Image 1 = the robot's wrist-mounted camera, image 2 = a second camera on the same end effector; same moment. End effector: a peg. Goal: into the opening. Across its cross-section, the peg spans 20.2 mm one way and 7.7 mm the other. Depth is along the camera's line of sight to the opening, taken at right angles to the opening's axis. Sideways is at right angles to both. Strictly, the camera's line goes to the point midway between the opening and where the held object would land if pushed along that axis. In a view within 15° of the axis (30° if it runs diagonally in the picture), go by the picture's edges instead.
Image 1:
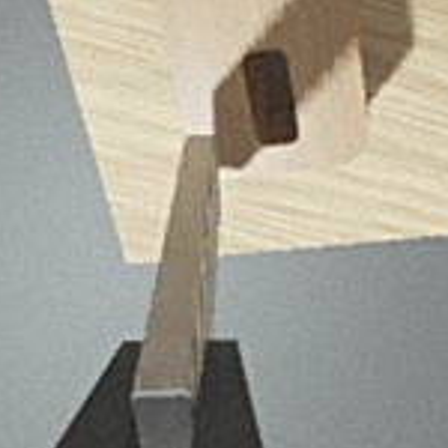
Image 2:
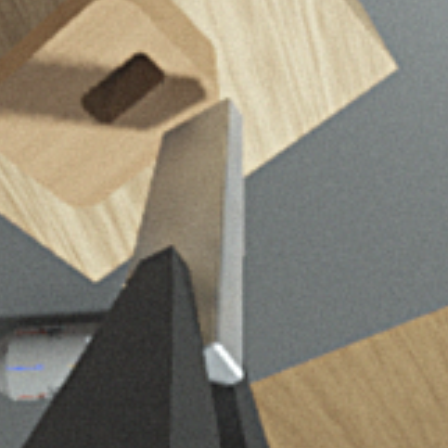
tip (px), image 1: (203, 175)
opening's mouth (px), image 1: (270, 99)
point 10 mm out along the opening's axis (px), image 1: (266, 114)
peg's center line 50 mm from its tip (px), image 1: (187, 296)
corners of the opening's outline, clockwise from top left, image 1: (239, 54), (285, 47), (301, 142), (257, 148)
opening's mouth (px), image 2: (122, 89)
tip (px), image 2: (202, 126)
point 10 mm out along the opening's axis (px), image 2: (119, 109)
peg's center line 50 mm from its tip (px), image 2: (187, 241)
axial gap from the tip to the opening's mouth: 10.8 mm
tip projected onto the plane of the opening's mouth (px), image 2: (201, 105)
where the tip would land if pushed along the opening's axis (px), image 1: (211, 156)
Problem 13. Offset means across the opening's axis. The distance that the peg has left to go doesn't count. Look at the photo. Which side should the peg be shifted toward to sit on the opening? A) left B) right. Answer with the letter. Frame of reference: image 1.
B
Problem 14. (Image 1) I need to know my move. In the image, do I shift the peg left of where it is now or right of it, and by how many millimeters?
Right of it, 8.2 mm
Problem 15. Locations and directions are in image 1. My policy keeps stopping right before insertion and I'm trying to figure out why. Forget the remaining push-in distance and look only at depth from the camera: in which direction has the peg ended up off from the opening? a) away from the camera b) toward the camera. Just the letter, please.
a
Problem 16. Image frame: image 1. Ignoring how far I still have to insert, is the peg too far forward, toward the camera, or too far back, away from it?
It's too far back.
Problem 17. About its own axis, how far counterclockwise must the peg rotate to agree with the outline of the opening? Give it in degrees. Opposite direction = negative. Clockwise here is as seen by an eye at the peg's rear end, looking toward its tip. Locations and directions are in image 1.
9
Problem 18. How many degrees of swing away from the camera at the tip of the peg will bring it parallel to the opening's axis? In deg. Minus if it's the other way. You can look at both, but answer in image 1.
-3
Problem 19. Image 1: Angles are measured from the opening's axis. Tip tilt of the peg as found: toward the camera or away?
As found, the tip is tilted 3° away from the camera.
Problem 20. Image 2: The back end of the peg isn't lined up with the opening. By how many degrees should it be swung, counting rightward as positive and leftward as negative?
+5°
